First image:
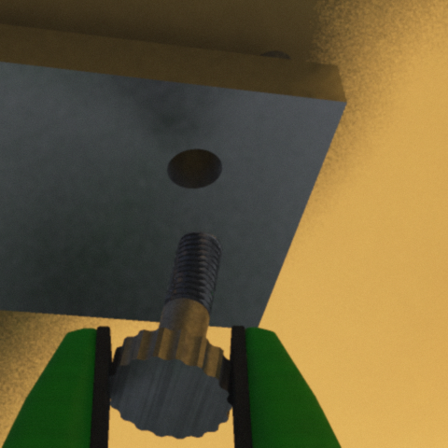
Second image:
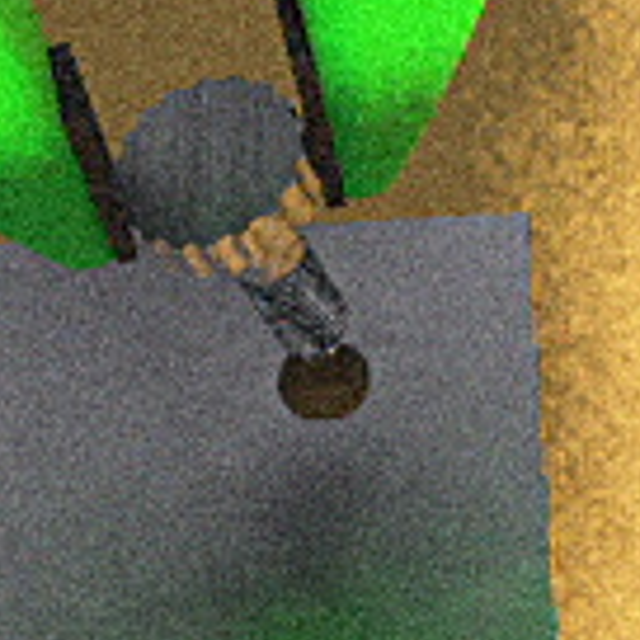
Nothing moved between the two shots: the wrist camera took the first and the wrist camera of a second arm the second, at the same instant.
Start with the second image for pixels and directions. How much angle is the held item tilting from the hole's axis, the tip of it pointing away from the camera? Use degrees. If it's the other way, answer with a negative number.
-3
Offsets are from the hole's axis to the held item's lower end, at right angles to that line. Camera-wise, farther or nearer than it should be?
Nearer
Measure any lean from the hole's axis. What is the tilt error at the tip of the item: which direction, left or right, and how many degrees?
Right, 13°
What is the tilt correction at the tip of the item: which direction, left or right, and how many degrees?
Left, 13°
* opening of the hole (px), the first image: [194, 169]
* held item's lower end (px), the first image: [200, 246]
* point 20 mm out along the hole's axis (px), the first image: [208, 307]
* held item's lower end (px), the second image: [315, 327]
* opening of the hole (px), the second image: [323, 380]
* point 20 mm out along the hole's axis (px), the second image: [298, 230]
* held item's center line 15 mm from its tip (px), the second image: [238, 208]
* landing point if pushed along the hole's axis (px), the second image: [327, 400]
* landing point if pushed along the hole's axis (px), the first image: [194, 179]
